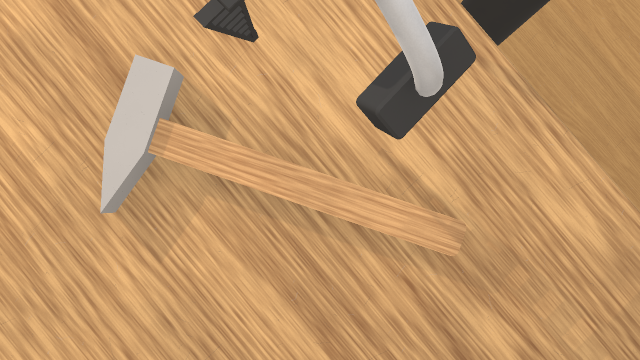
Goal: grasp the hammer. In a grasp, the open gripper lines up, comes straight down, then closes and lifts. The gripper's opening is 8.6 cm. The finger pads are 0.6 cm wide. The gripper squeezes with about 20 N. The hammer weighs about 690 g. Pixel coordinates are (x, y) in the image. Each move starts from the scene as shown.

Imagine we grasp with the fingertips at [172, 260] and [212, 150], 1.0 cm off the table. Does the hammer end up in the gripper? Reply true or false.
false

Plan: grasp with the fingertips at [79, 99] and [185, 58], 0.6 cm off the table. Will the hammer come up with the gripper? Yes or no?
No

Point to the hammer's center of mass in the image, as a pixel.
[159, 132]
